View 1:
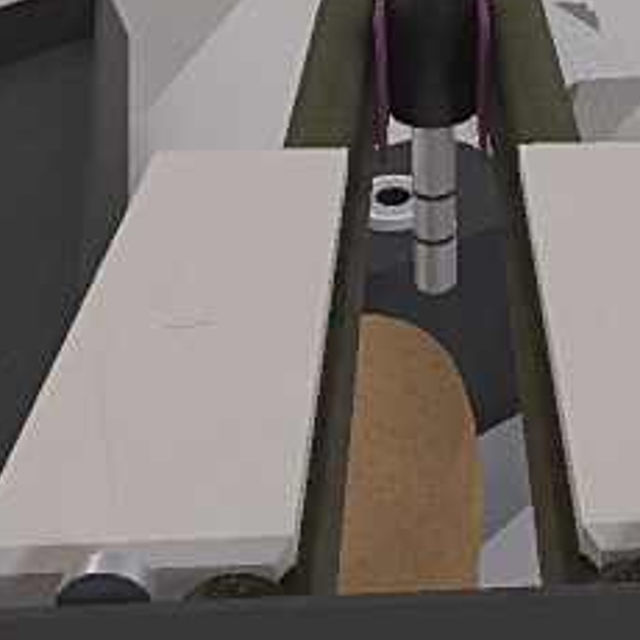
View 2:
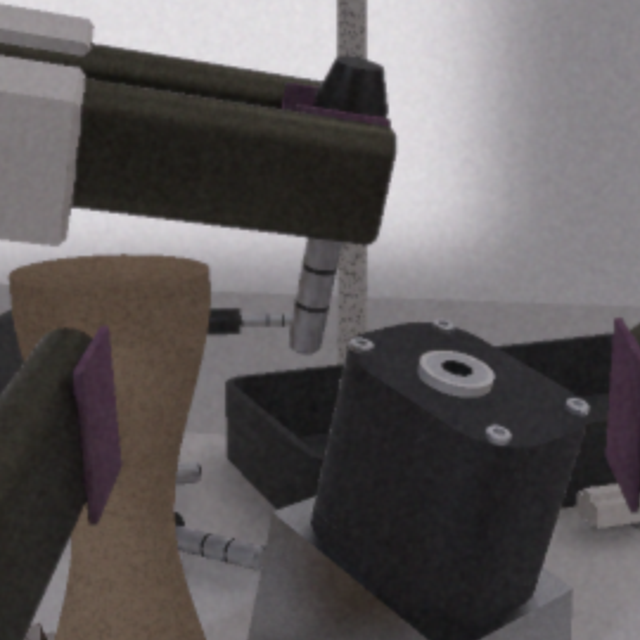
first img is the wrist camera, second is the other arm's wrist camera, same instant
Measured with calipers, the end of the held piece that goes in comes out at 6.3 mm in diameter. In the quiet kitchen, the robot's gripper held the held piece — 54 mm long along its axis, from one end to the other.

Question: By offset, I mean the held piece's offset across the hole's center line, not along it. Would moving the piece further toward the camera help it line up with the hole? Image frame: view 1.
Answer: No

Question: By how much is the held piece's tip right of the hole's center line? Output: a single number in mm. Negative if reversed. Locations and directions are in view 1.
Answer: 6.7

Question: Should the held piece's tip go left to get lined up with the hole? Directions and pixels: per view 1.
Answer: yes
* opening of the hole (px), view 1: [392, 196]
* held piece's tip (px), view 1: [435, 284]
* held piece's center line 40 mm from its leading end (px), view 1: [431, 43]
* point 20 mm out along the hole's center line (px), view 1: [390, 97]
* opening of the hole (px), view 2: [457, 368]
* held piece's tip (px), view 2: [303, 349]
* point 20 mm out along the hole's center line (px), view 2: [480, 278]
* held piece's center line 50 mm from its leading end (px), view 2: [354, 88]
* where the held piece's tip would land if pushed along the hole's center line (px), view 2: [298, 370]
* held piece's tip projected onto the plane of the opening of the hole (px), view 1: [435, 310]
